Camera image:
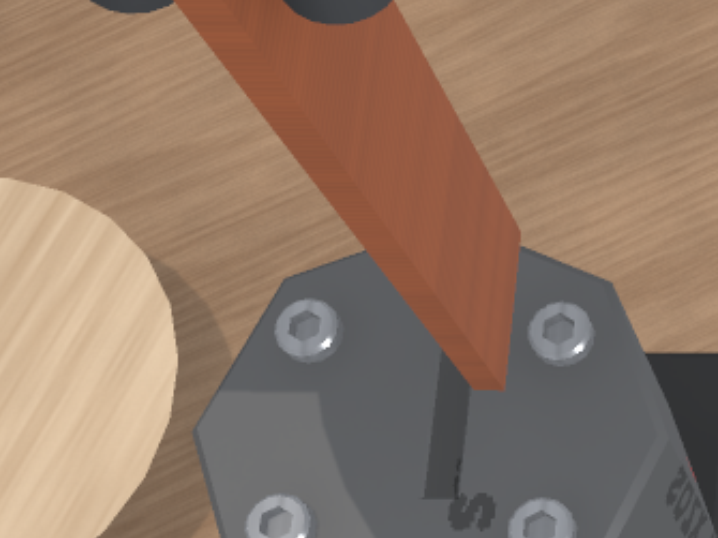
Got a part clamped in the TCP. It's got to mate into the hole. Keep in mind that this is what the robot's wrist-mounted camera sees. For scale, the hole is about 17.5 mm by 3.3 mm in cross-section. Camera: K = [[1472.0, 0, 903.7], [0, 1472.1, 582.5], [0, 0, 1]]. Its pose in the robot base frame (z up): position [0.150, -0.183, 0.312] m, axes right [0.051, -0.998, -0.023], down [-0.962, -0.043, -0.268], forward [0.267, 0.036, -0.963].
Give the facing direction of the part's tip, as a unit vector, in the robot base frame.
[0.00, 0.00, -1.00]
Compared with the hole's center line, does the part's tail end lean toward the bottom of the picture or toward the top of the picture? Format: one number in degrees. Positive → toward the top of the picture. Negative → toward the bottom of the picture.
0
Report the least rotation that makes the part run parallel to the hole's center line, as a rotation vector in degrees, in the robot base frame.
[0, 0, 0]
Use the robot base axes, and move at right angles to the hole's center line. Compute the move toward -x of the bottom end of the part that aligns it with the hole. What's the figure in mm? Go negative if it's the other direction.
8.7
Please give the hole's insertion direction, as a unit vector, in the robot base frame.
[0.00, 0.00, -1.00]
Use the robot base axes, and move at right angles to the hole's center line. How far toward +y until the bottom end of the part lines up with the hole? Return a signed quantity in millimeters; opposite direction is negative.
5.9
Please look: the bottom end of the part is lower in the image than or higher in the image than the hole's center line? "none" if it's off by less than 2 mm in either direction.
Higher
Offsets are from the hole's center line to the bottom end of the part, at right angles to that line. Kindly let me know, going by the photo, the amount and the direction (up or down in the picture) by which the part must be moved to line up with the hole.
Down, 8.4 mm
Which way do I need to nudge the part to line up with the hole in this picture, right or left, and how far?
Left, 6.3 mm
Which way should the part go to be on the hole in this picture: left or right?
left
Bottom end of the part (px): (498, 310)
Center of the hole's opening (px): (448, 414)
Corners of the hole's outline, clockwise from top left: (441, 335), (473, 336), (455, 496), (422, 496)
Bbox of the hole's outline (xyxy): [422, 335, 473, 496]
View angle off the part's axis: 31 degrees
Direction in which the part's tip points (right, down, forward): [0.02, 0.27, 0.96]
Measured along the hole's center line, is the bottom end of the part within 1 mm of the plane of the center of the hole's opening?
No
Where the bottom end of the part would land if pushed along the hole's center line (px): (516, 338)
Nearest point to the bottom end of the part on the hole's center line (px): (427, 390)
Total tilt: 0 degrees
